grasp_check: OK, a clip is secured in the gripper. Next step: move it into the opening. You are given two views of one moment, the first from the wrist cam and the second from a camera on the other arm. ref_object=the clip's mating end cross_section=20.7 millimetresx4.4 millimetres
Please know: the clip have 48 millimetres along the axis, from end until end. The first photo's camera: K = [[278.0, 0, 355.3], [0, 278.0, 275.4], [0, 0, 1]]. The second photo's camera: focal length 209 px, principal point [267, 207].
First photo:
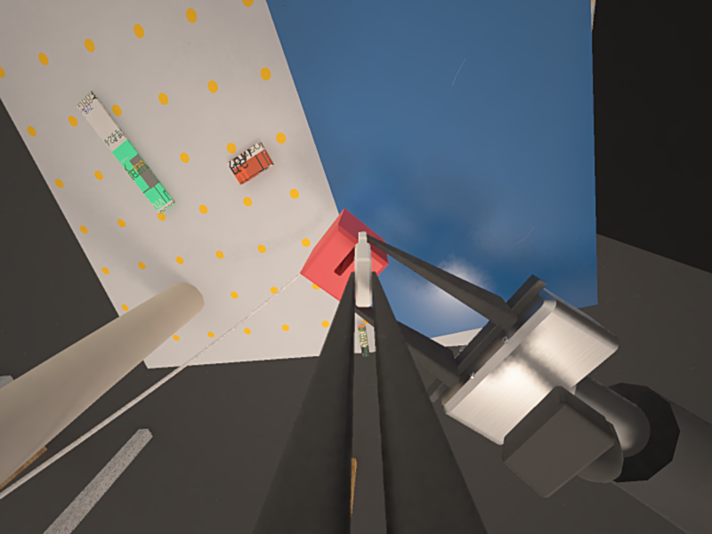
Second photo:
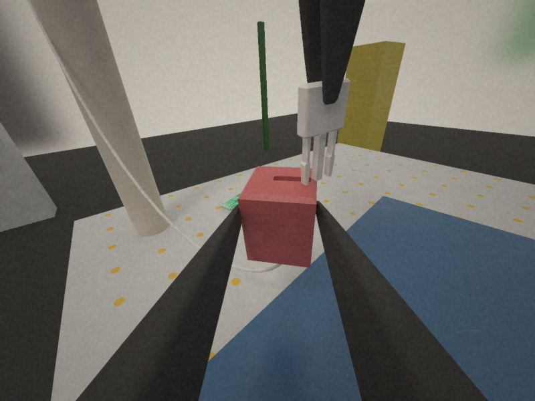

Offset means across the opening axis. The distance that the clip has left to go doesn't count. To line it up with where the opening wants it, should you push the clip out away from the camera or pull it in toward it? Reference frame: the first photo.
Push out
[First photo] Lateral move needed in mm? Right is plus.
-8.3 mm
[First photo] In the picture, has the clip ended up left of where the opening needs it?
No
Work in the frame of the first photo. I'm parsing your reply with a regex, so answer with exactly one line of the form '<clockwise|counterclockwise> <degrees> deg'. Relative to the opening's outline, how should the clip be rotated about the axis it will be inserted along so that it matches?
clockwise 40 deg
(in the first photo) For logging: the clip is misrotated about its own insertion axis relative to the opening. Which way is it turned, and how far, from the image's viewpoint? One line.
counterclockwise 40 degrees
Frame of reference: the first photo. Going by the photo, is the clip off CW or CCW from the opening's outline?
It's off 40° CCW.
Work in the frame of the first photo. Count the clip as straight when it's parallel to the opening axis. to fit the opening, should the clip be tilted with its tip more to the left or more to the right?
right
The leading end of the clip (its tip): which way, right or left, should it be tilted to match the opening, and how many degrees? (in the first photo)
Right, 2°
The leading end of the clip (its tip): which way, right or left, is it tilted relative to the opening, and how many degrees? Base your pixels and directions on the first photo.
Left, 2°
